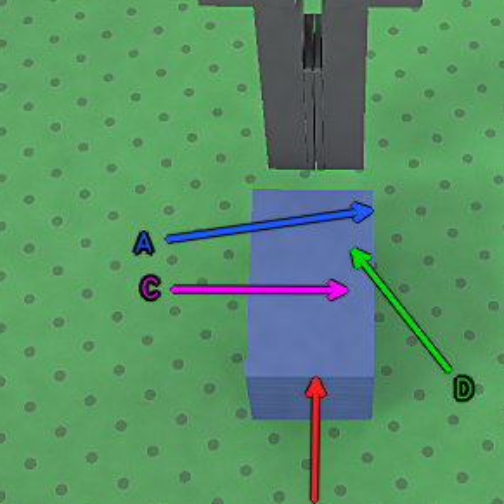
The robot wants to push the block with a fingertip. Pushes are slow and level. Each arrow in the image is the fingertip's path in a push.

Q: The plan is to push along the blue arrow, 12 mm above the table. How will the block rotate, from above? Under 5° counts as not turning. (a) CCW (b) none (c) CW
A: c
